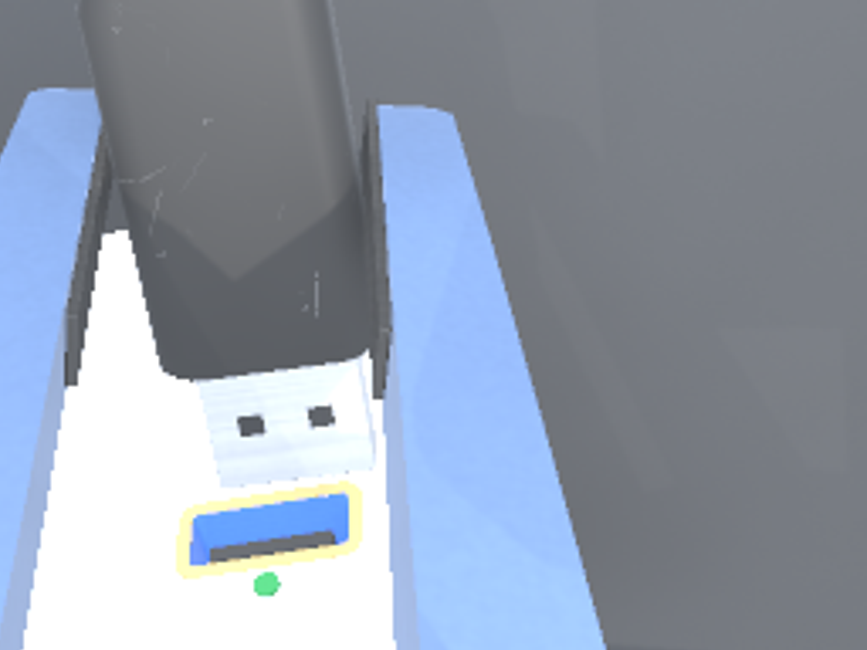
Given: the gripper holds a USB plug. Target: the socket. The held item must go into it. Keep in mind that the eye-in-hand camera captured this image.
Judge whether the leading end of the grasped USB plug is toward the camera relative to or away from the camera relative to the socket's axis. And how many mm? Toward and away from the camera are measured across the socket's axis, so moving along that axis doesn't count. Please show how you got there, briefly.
Tip at [299, 462], socket at [269, 529]
Gap along the axis ≈ 3.8 mm
Pushed straight in, it lands at [309, 495]
Its miss has a component of 18.0 px away from the camera
Scale that way ≈ 9.97 px/mm
Offset = 18.0 / 9.97 = 1.8 mm
Answer: Away, 1.8 mm
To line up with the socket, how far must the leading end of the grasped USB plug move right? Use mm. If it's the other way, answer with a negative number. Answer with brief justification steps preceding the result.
Tip at [299, 462], socket at [269, 529]
Gap along the axis ≈ 3.8 mm
Pushed straight in, it lands at [309, 495]
Its miss has a component of 48.6 px right
Scale that way ≈ 13.08 px/mm
Offset = 48.6 / 13.08 = 3.7 mm
Answer: -3.7
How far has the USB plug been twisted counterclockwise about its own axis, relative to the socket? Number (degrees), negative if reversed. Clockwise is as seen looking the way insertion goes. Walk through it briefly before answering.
Across its tip, its midline runs from [222, 472] to [376, 451]
Matched to the socket, that would run from [222, 471] to [376, 452]
So it's rolled about 1° counterclockwise
Answer: +1
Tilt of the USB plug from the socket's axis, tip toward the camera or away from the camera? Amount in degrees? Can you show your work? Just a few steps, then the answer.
Tip at [299, 462]
30 mm back along its center line: [230, 121]
If it were straight, that would be at [206, 158]
The difference has a component of 32.3 px away from the camera
At about 8.45 px/mm, that's 32.3 / 8.45 = 3.8 mm
Its rear end leans asin(3.8 / 30) = 7° that way, so its tip points toward the camera
Answer: Toward, 7°
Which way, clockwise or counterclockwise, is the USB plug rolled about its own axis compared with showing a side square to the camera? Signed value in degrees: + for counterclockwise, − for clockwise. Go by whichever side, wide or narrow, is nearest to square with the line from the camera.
-9
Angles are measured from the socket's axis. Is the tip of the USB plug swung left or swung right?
It's swung left.
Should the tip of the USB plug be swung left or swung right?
It should be swung right.
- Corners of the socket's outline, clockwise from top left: [192, 515], [348, 492], [348, 543], [188, 567]
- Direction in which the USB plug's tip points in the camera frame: [0.15, 0.91, 0.38]
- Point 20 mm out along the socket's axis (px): [207, 340]
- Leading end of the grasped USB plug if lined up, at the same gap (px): [258, 495]
